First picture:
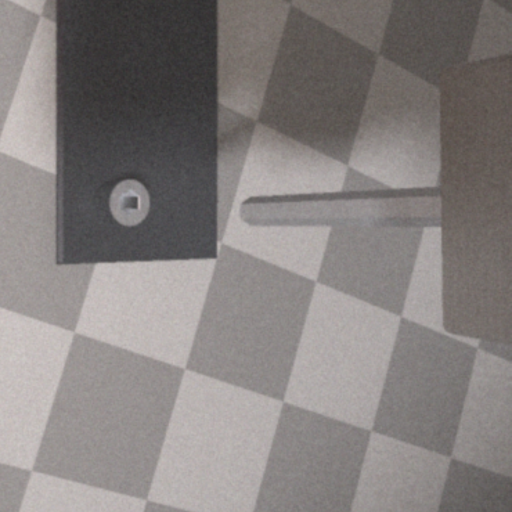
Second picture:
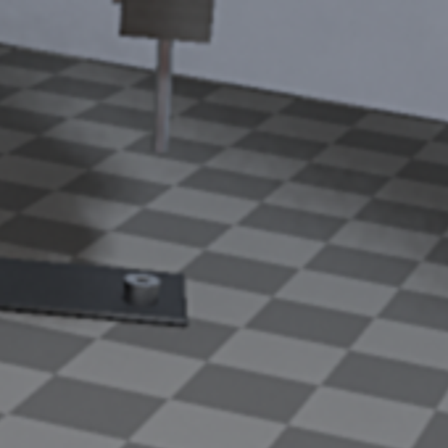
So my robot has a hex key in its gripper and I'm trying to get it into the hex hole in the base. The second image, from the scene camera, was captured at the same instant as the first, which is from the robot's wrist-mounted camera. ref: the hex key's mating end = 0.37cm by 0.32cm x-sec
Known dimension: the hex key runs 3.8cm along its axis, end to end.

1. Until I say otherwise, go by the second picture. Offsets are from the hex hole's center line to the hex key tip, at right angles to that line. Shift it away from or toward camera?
Away
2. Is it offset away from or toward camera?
Toward
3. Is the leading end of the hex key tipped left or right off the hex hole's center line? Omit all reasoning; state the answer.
right
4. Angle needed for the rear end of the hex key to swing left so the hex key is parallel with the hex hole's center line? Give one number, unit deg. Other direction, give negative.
-3
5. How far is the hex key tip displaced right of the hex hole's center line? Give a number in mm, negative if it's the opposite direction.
0.9
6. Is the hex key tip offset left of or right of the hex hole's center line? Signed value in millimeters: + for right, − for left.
0.9
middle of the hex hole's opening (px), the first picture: (130,202)
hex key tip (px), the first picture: (249,211)
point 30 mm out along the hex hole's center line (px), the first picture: (269,205)
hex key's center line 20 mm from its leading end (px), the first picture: (418,207)
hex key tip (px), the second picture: (159,151)
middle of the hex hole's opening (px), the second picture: (142,279)
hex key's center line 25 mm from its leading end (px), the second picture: (165,46)
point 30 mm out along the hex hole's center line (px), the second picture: (154,159)
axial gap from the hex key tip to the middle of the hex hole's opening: 33.9 mm
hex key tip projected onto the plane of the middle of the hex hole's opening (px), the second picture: (145,289)
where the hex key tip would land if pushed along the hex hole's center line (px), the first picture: (94,206)
